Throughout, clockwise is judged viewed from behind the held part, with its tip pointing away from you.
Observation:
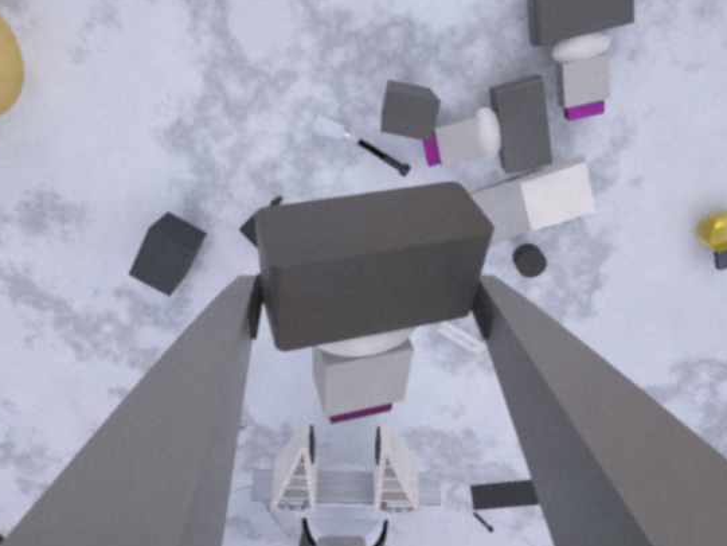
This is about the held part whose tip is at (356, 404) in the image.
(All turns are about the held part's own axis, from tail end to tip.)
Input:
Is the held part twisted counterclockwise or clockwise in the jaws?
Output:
Counterclockwise

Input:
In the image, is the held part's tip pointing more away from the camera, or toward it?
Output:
Away
